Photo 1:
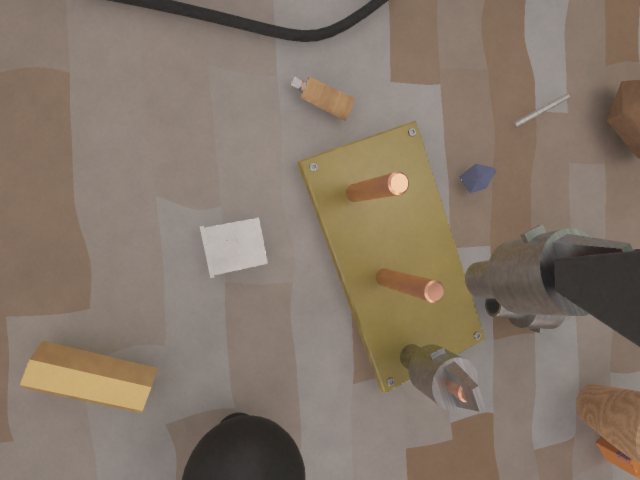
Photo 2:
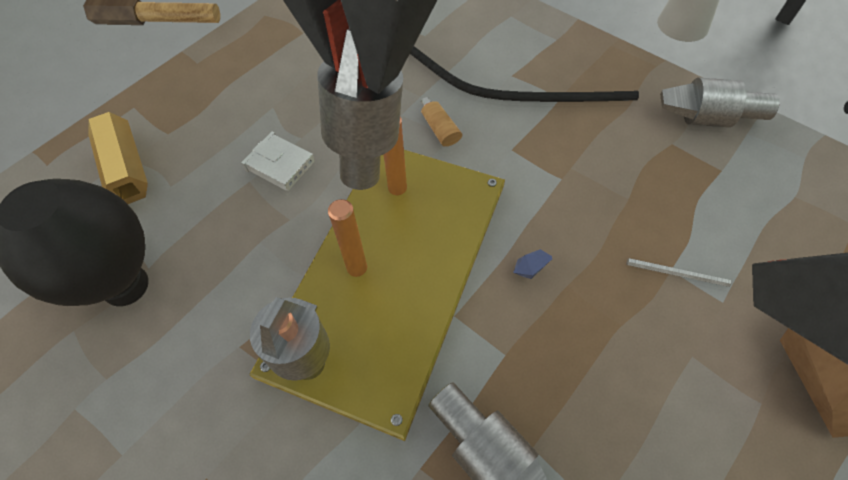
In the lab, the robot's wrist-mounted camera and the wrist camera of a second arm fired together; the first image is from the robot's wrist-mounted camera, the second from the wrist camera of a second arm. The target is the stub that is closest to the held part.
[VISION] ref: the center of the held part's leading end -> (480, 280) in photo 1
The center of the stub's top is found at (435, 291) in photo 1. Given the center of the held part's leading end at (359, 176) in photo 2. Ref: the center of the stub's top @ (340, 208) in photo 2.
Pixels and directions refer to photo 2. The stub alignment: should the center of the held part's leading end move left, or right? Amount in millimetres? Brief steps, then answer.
Leading end at (359, 176), stub at (340, 208)
Gap along the axis ≈ 19.6 mm
Pushed straight on, it lands at (366, 206)
Its miss has a component of 25.7 px right
Scale that way ≈ 2.6 px/mm
Offset = 25.7 / 2.6 = 9.9 mm
So: Left, 9.9 mm

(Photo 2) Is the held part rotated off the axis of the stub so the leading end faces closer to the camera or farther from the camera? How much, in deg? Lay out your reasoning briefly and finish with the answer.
Leading end at (359, 176)
30 mm back along its center line: (360, 107)
If it were straight, that would be at (347, 117)
The difference has a component of 8.0 px farther from the camera
At about 2.41 px/mm, that's 8.0 / 2.41 = 3.3 mm
Its rear end leans asin(3.3 / 30) = 6° that way, so its leading end points closer to the camera
So: Closer, 6°

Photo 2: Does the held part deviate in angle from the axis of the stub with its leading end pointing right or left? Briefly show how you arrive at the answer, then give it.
Leading end at (359, 176)
30 mm back along its center line: (360, 107)
If it were straight, that would be at (347, 117)
The difference has a component of 15.1 px right
At about 3.24 px/mm, that's 15.1 / 3.24 = 4.7 mm
Its rear end leans asin(4.7 / 30) = 9° that way, so its leading end points left
So: Left

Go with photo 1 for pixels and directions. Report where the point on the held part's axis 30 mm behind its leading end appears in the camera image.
(542, 274)

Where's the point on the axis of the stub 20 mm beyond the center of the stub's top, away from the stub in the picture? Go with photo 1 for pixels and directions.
(465, 300)

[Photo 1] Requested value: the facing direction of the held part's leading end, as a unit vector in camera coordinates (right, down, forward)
[-0.27, 0.16, 0.95]

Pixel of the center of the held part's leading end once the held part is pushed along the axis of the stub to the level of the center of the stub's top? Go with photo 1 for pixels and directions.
(449, 274)
